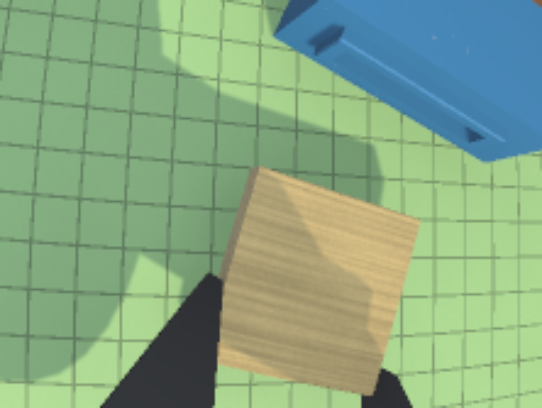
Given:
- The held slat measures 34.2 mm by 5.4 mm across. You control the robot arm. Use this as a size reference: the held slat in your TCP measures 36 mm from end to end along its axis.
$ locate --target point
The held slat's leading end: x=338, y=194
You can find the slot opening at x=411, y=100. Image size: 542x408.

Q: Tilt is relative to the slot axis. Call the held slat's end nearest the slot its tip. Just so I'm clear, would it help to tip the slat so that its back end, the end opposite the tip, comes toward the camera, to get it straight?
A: Yes
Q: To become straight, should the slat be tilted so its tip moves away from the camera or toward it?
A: It should be tilted so its tip moves away from the camera.
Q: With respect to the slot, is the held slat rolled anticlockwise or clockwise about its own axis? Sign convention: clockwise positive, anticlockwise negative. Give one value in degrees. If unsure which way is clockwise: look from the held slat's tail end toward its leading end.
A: -1
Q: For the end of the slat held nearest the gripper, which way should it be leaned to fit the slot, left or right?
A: left
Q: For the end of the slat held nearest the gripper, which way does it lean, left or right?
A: right
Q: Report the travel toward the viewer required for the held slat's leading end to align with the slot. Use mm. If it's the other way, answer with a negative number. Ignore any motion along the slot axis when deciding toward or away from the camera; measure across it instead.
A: +3.1
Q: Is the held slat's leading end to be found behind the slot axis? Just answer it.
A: Yes
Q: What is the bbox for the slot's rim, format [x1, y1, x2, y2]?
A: [331, 51, 486, 143]
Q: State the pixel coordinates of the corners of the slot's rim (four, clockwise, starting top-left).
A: x=331, y=60, x=345, y=51, x=486, y=138, x=468, y=143
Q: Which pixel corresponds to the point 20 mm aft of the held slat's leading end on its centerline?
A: x=309, y=297
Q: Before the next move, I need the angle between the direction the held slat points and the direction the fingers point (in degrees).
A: 55°
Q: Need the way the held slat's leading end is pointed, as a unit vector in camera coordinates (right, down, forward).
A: [0.27, -0.93, 0.24]
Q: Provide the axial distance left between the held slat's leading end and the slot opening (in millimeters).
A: 21.9 mm
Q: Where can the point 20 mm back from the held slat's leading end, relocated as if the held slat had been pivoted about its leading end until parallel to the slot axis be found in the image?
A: x=299, y=293
